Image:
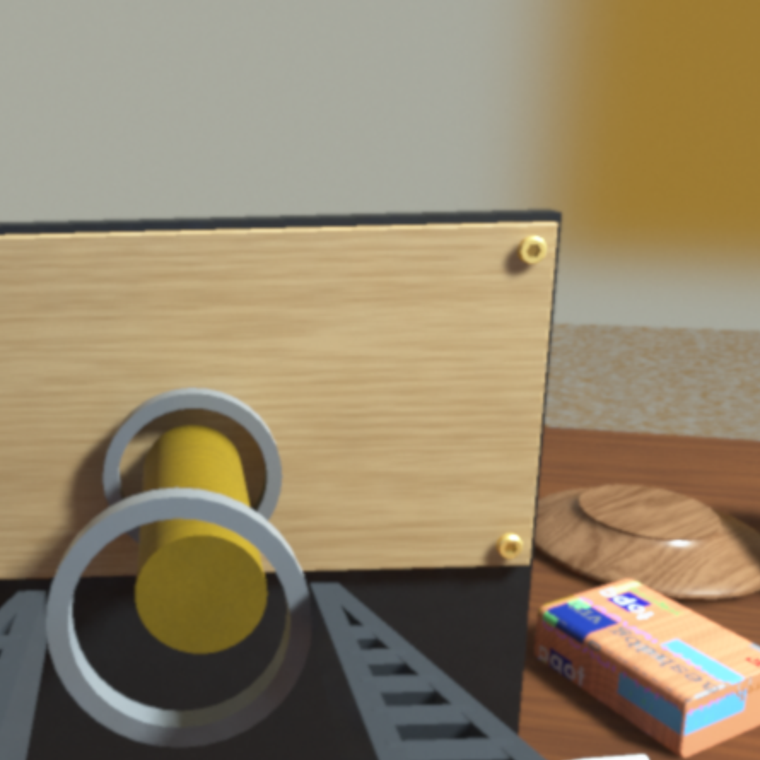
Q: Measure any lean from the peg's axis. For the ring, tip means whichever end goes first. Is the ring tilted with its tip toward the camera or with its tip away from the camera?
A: It's tilted 6° with its tip away from the camera.

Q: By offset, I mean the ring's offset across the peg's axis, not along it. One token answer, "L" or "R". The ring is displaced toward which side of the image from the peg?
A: L

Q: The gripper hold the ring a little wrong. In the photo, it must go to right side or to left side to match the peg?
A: Right side

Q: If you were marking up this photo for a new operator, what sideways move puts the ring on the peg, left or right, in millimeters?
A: Right, 3.7 mm

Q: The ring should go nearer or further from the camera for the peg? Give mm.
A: Further, 4.6 mm.
